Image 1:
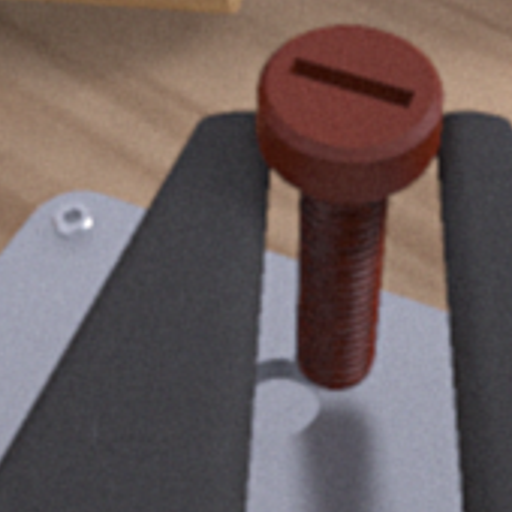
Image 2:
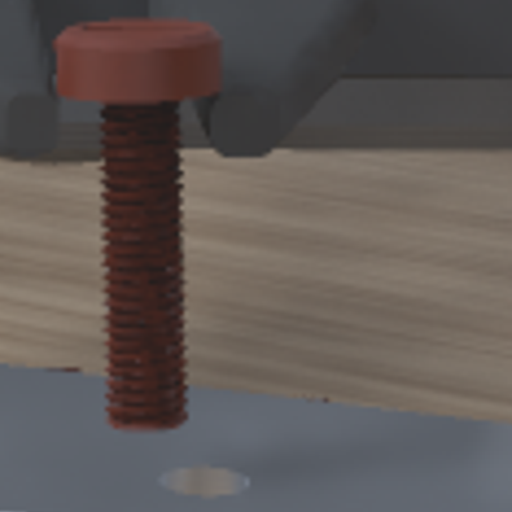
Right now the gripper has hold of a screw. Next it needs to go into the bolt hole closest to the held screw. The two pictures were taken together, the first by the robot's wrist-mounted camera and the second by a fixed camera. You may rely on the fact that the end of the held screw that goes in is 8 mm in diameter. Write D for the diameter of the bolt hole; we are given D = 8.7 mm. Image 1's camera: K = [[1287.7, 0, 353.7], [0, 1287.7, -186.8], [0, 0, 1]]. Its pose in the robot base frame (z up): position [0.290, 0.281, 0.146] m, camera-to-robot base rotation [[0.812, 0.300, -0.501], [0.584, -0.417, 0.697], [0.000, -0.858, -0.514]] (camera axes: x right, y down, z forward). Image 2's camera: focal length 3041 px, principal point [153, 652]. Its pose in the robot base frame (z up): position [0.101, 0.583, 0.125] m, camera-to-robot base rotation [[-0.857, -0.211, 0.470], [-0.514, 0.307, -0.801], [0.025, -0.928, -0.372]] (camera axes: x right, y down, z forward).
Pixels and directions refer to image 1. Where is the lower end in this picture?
[335, 356]

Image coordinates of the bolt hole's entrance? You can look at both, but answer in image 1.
[277, 396]

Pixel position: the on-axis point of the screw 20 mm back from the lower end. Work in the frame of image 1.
[342, 220]

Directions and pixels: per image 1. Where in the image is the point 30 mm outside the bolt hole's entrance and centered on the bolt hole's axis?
[266, 181]

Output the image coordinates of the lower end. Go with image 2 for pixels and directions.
[147, 422]

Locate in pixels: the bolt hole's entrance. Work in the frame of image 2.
[204, 481]

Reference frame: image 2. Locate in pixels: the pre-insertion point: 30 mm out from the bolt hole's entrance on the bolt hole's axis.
[215, 173]

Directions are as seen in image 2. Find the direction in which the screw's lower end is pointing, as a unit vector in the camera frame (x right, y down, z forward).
[0.02, 0.94, 0.33]

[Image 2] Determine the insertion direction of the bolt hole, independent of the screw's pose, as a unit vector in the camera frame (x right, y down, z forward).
[-0.03, 0.93, 0.37]

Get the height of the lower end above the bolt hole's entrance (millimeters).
6.0 mm

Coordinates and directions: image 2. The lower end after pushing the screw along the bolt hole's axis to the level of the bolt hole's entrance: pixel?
[145, 481]

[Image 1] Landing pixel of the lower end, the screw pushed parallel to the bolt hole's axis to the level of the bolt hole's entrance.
[335, 395]

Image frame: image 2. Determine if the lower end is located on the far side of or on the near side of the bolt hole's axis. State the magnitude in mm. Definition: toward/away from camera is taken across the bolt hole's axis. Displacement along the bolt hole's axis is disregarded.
Near side, 0.8 mm

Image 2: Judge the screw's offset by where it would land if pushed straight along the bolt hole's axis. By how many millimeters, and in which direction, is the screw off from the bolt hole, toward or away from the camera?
0.8 mm toward the camera

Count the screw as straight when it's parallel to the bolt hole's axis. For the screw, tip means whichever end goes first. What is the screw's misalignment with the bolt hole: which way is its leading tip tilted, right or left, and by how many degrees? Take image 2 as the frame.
Right, 3 degrees

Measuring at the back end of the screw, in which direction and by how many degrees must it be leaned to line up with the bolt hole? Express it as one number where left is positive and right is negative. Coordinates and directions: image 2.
-3°

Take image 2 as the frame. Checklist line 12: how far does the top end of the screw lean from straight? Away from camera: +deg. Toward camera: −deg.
3°

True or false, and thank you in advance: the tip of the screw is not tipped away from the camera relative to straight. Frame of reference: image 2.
True
